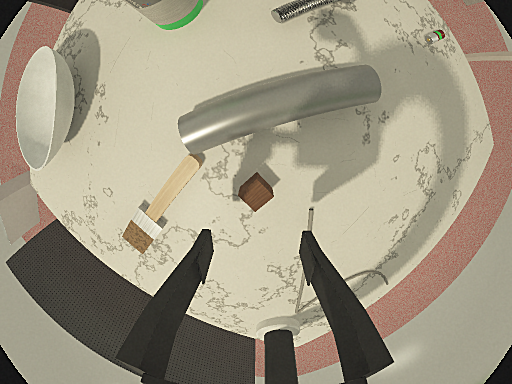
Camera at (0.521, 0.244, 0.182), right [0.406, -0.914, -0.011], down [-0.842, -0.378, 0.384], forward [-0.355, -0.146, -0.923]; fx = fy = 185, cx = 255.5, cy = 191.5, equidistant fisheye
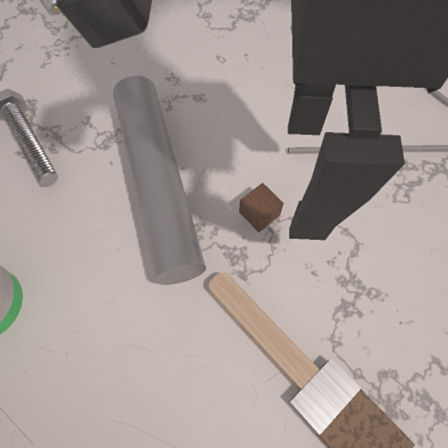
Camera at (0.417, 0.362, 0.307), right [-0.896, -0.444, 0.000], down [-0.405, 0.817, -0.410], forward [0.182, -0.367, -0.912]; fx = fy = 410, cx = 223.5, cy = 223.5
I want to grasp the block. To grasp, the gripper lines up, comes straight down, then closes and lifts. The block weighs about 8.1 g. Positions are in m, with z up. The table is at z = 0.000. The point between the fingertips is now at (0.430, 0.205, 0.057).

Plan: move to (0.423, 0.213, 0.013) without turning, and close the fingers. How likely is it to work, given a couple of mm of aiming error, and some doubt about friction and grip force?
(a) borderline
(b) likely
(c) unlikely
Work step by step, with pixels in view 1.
Open fingertips: (211, 218) and (282, 219)
Their height above the table: 0.013 m
Way in: clear.
Between the pads: nothing. They close 0.002 m to the side of it.
Answer: c

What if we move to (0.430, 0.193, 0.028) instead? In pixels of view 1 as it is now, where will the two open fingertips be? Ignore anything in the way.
(229, 227) and (305, 228)

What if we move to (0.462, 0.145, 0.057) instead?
(291, 237) and (367, 233)

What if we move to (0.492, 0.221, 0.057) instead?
(216, 169) and (322, 171)

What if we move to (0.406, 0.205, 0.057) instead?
(205, 258) and (287, 260)
